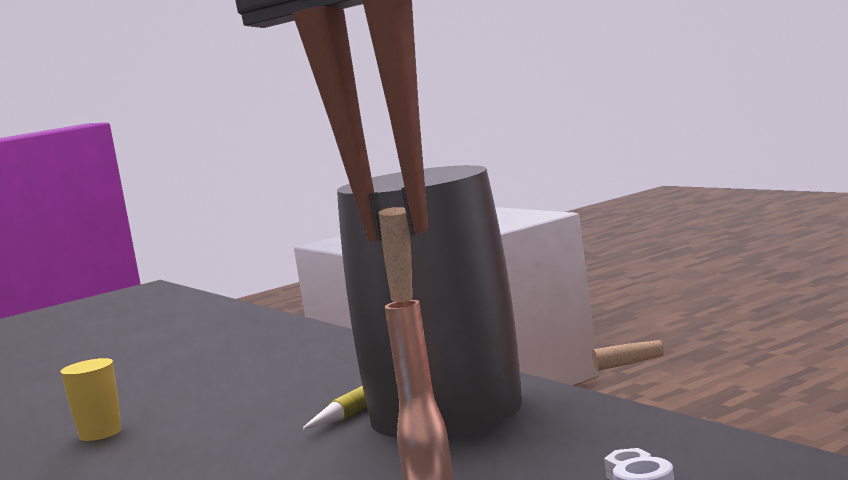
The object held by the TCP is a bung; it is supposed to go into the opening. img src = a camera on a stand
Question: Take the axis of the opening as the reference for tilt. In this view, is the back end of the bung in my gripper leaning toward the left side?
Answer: No
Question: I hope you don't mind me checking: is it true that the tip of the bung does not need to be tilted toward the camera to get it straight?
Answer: No
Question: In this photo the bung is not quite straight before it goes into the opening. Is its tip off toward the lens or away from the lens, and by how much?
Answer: Away from the lens, 7°
